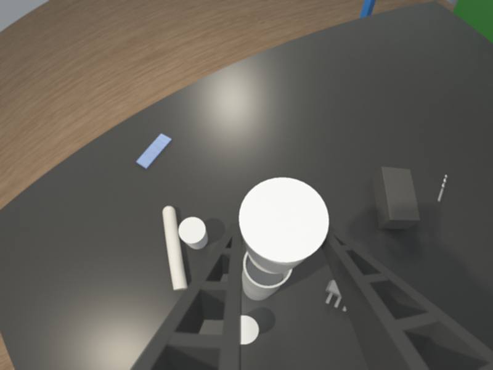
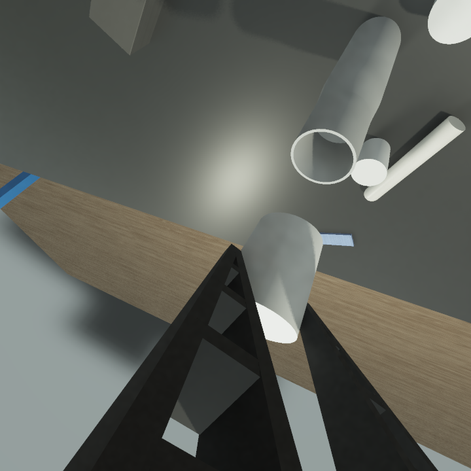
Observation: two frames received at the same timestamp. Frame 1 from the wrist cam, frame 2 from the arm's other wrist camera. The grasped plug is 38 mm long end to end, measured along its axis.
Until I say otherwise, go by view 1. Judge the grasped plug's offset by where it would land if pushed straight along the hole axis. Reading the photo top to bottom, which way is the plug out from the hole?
Toward the bottom

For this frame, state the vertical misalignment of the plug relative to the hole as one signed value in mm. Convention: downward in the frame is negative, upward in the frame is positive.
-0.8 mm

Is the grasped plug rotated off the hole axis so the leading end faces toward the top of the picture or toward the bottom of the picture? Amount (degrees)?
1° down
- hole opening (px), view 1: [268, 263]
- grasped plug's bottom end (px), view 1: [275, 245]
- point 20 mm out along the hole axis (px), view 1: [270, 257]
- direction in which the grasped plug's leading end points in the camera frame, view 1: [0.01, 0.46, 0.89]
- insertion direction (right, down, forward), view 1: [0.00, 0.45, 0.89]
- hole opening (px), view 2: [321, 158]
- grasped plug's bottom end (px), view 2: [289, 236]
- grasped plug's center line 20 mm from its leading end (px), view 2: [271, 276]
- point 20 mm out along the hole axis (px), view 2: [310, 183]
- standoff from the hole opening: 53.0 mm
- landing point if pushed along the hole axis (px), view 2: [324, 158]
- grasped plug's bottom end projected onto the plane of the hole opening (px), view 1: [267, 264]
